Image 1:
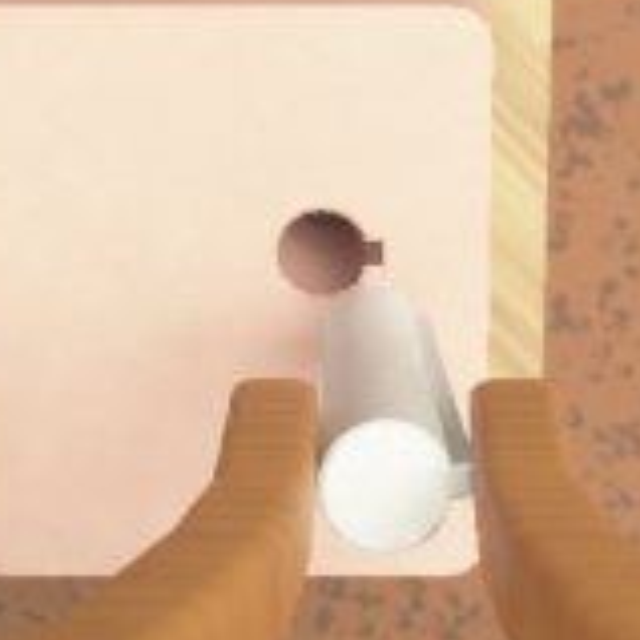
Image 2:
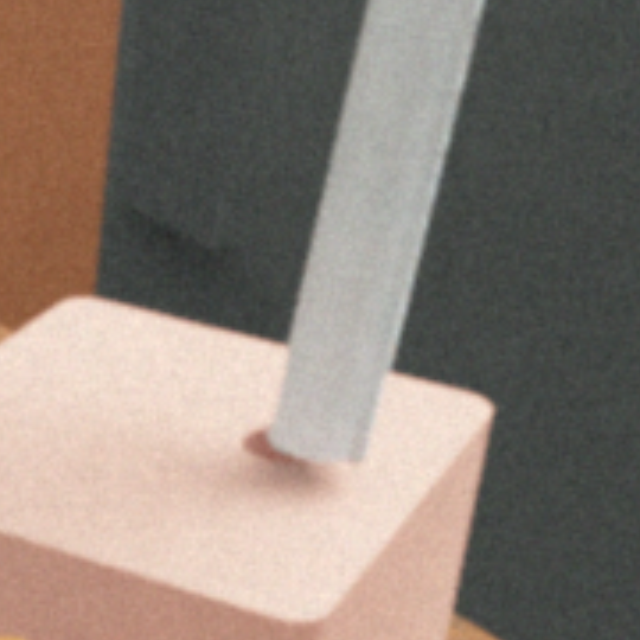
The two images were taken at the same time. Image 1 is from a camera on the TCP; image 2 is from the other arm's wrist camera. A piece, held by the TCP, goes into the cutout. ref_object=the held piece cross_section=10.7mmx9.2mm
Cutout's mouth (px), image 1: [321, 255]
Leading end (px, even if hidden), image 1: [369, 326]
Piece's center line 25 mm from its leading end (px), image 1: [373, 367]
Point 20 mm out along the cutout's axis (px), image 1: [314, 316]
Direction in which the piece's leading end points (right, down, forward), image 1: [-0.03, -0.14, 0.99]
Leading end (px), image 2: [308, 449]
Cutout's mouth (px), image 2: [284, 442]
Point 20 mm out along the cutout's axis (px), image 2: [308, 275]
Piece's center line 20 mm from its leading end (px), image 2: [352, 269]
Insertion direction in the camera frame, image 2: [-0.05, 0.87, 0.50]
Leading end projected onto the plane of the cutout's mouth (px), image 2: [304, 476]
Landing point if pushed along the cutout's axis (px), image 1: [369, 316]
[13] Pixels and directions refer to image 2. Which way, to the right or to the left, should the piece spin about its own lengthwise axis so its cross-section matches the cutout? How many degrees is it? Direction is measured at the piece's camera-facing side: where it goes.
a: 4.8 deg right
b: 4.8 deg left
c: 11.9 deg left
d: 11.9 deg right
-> b
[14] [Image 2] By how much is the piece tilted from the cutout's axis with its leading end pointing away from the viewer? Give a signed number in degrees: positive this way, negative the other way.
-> -9.5
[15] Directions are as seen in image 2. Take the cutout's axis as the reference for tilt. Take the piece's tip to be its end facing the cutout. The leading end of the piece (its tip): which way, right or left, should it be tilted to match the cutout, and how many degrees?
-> Right, 4.6°
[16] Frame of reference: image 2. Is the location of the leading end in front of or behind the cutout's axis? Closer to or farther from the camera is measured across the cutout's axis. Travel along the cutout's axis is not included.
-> In front
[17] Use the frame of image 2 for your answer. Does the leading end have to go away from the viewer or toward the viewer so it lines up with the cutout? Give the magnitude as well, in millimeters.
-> 7.9 mm away
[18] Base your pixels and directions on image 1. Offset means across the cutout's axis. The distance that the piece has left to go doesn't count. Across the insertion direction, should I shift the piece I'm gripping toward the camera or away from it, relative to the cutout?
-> I should shift it toward the camera.
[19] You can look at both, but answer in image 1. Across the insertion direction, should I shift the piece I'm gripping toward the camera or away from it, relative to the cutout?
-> I should shift it toward the camera.
